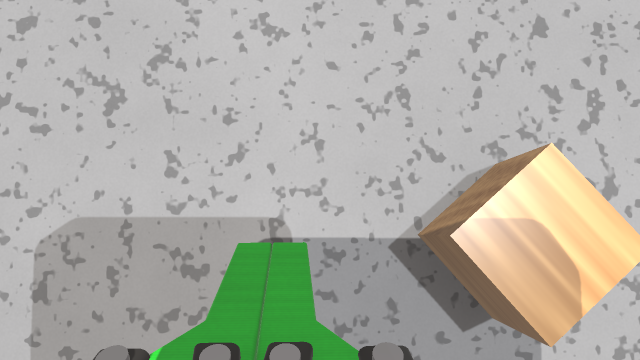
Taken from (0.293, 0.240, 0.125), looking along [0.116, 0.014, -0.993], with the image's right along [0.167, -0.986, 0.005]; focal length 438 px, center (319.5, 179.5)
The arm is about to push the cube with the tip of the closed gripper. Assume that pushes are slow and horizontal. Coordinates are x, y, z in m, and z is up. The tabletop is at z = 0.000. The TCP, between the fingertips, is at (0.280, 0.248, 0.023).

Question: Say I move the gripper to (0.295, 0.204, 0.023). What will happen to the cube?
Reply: It slides, and turns clockwise by about 10° (seen from above).
